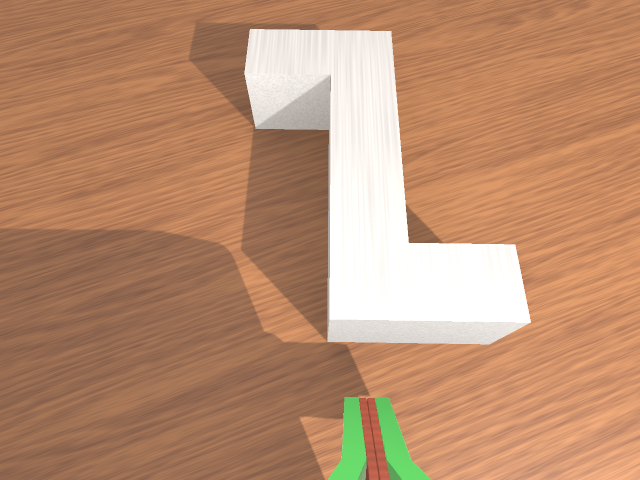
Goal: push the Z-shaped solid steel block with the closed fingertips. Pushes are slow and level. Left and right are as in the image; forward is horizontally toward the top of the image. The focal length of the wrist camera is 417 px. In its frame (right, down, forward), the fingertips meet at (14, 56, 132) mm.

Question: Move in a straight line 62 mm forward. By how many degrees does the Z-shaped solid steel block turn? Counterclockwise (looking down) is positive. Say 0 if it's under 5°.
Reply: 0

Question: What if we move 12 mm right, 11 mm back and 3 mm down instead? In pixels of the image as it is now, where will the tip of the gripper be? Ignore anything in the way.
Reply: (403, 454)
